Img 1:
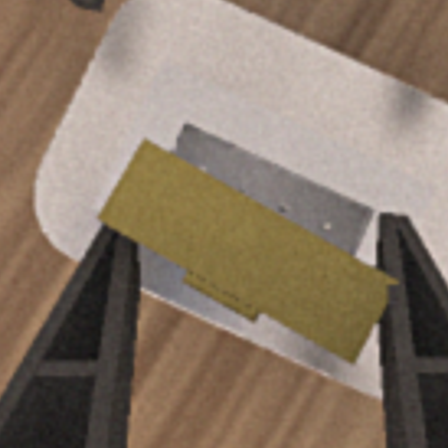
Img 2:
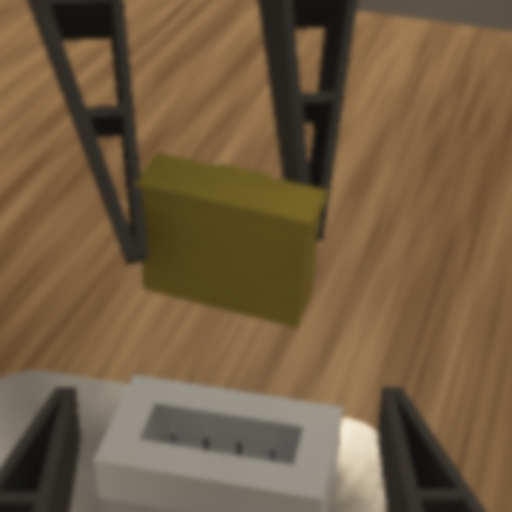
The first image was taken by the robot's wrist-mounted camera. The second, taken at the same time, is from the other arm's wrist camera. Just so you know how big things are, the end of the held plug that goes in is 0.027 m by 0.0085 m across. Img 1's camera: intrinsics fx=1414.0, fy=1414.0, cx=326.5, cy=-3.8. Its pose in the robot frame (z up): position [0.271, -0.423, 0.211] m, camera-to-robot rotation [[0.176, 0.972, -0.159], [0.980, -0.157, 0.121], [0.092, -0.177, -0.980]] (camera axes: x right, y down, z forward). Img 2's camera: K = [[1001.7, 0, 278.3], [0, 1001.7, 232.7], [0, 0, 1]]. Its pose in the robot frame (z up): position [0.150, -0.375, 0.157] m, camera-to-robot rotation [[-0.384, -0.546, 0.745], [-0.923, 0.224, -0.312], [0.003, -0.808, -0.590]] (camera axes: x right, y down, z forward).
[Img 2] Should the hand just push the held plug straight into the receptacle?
No. Swing the held plug's rear end 3.0° left and 2.5° away from the camera, pivoting on its leading end. Roll it 4.8° counterclockwise, as seen from its rear end. Shift the held plug 0.0019 m left and 0.0083 m towards the camera. Then push it straight in.
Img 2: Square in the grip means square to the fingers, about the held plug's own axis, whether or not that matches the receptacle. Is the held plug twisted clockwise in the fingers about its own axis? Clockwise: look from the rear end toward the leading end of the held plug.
yes
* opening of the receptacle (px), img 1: (266, 197)
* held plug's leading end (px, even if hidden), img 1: (248, 260)
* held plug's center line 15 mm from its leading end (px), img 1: (247, 253)
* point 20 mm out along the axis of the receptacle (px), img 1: (274, 190)
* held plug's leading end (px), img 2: (227, 294)
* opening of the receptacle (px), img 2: (221, 433)
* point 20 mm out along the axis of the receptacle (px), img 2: (218, 348)
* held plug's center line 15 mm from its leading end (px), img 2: (230, 223)
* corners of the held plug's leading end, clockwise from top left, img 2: (162, 260), (311, 297), (297, 330), (143, 291)
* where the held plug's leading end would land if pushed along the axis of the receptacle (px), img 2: (231, 398)
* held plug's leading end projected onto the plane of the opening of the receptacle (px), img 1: (241, 259)
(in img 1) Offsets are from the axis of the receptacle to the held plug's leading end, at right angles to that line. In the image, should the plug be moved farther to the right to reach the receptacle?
Yes
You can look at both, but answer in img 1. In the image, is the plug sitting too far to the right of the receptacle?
No
